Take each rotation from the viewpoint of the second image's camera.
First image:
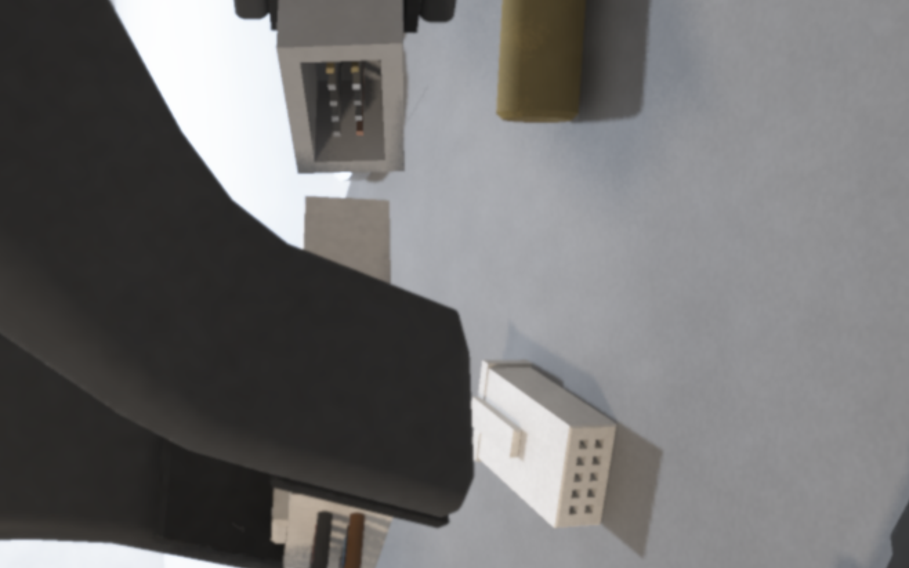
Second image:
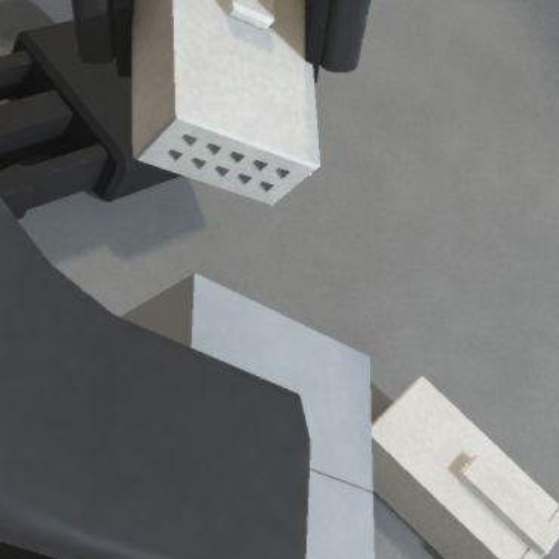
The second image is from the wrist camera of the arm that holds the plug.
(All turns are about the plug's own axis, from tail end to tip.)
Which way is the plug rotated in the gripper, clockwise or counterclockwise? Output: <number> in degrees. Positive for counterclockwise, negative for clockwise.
-31.6
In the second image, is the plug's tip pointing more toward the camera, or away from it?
toward
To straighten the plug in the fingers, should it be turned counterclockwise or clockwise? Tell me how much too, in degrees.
counterclockwise, 31.6 degrees
